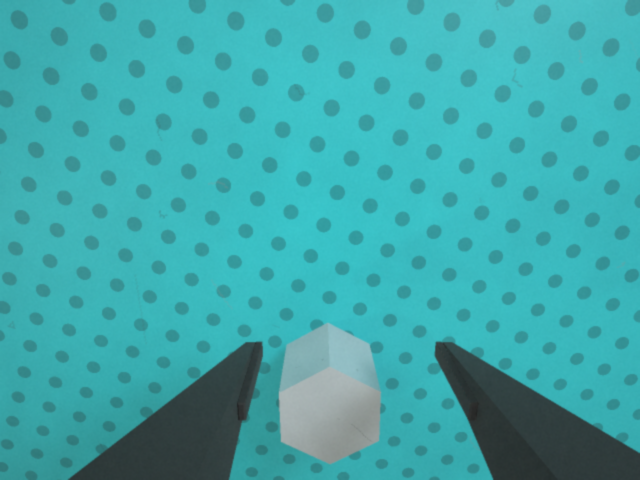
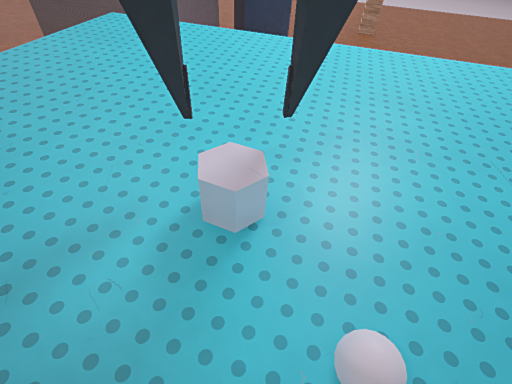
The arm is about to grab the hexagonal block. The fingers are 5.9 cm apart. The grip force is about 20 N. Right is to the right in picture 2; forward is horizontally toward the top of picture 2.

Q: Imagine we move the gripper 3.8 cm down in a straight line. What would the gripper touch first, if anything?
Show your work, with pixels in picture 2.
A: Path of the gripper's tip: (238, 116) to (238, 161)
Height above the table: 4.6 cm to 0.8 cm
Nothing is in the way.
Answer: Nothing
